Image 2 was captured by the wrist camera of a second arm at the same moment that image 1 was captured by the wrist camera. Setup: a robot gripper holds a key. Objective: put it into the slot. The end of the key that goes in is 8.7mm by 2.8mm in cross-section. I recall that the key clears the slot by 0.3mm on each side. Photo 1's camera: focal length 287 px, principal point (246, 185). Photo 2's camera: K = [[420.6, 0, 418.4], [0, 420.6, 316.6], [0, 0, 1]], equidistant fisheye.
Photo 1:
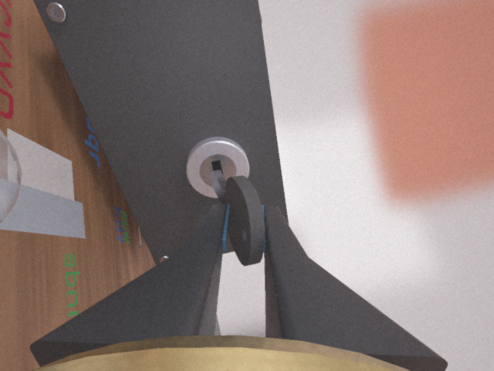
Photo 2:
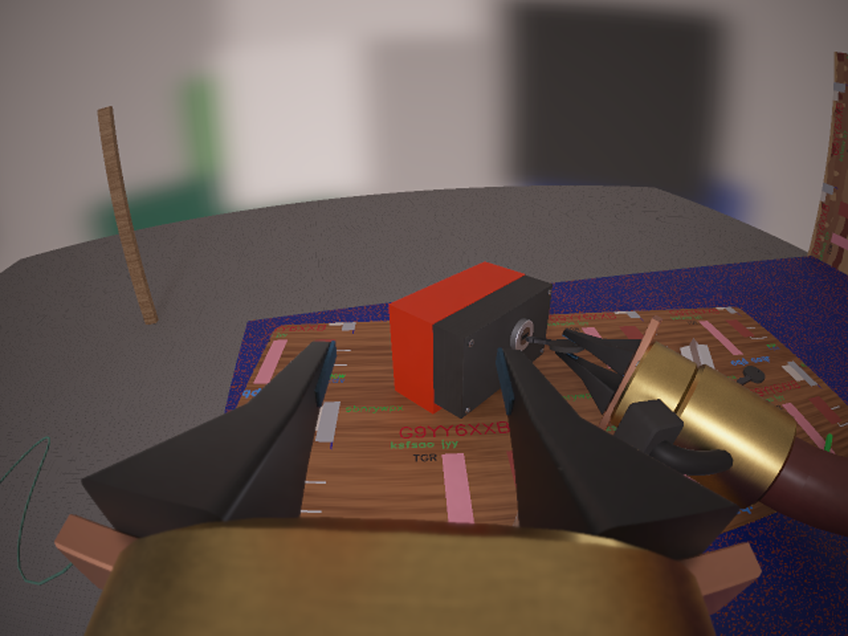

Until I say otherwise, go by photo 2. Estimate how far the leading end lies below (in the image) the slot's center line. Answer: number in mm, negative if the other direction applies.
+1.3
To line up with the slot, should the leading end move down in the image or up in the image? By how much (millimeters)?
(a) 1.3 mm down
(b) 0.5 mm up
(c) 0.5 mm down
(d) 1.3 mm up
d
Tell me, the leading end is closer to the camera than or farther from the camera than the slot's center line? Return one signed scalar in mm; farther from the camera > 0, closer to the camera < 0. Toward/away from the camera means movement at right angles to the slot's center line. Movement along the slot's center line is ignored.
+1.2
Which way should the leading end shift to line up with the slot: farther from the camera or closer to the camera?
closer
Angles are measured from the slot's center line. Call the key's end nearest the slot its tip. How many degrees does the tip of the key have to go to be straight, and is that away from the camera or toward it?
7.3°, toward the camera
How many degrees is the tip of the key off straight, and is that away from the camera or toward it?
7.3°, away from the camera
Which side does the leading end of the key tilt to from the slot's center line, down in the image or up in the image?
down
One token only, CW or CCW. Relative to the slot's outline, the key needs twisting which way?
CCW
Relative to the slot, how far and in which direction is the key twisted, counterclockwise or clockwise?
It's twisted 12.5° clockwise.
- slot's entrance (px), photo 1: (218, 171)
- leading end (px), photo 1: (214, 174)
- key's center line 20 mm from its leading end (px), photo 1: (228, 197)
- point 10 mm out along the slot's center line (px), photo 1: (219, 183)
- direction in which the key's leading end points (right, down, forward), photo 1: [-0.33, -0.41, 0.85]
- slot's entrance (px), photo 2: (525, 336)
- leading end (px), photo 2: (526, 338)
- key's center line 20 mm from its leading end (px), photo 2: (549, 342)
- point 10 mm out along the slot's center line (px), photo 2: (536, 340)
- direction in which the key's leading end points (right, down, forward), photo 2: [-0.68, -0.12, 0.72]
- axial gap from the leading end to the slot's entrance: 1.4 mm
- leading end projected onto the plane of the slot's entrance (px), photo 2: (525, 337)
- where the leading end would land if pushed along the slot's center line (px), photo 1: (214, 173)
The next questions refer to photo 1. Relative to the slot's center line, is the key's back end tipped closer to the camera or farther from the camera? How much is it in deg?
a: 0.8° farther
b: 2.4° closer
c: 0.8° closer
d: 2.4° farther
b
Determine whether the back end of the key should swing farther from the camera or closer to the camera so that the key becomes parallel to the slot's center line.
farther
